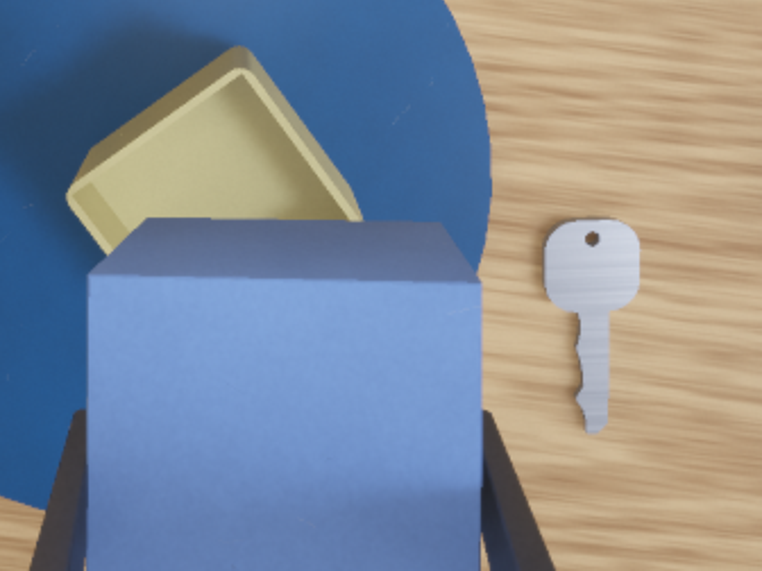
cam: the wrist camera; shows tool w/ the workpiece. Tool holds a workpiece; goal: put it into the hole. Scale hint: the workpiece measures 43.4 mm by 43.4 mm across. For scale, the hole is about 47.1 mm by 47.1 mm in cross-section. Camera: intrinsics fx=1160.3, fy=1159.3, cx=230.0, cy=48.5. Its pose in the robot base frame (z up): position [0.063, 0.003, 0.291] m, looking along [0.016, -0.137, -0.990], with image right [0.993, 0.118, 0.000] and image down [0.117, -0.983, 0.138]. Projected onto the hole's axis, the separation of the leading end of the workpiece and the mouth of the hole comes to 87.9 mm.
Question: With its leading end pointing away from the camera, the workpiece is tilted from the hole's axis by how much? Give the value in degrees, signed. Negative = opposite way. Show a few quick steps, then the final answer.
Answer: If it were straight, the workpiece would be seen about 23° from end-on
It's seen about 15° from end-on
Its rear end leans 23 - 15 = 8° toward the camera, so its leading end points away from the camera
Final answer: 8
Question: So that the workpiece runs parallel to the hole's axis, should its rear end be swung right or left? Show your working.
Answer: Leading end at [291, 365]
30 mm back along its center line: [285, 431]
If it were straight, that would be at [304, 464]
The difference has a component of 17.4 px left
At about 8.14 px/mm, that's 17.4 / 8.14 = 2.1 mm
Its rear end leans asin(2.1 / 30) = 4° that way, so its leading end points right
Final answer: Right
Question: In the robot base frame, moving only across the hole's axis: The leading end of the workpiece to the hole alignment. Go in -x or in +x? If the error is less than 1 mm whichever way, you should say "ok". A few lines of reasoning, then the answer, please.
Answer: Move right ≈ -11.8 mm, along [0.99, 0.16, 0.00]
Move away from the camera ≈ 2.5 mm, along [0.16, -0.99, 0.00]
x: -11.8 × 0.99 + 2.5 × 0.16 = -11.3 mm
Final answer: -x
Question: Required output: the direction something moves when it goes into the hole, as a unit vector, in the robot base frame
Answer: [0.00, 0.00, -1.00]
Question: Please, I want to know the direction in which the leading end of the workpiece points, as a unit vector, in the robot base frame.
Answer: [0.09, -0.13, -0.99]
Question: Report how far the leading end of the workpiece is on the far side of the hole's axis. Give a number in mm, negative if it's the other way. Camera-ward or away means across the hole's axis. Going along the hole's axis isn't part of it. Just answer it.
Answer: -2.5
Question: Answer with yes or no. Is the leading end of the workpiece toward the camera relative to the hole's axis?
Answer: Yes
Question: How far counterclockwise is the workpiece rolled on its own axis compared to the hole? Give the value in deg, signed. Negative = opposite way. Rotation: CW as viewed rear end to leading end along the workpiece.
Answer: -36
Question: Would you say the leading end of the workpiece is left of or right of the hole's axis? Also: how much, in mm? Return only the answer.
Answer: 11.8 mm right
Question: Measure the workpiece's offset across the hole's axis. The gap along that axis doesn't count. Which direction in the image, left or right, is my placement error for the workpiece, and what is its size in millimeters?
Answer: Right, 11.8 mm
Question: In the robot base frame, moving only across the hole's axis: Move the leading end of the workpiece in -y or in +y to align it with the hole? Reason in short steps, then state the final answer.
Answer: Move right ≈ -11.8 mm, along [0.99, 0.16, 0.00]
Move away from the camera ≈ 2.5 mm, along [0.16, -0.99, 0.00]
y: -11.8 × 0.16 + 2.5 × -0.99 = -4.4 mm
Final answer: -y
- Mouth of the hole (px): [218, 217]
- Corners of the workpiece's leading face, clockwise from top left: [147, 216], [440, 221], [438, 516], [145, 506]
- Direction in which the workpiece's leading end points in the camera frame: [0.08, 0.00, 1.00]
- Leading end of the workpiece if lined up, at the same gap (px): [212, 384]
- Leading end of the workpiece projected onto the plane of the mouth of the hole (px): [271, 204]
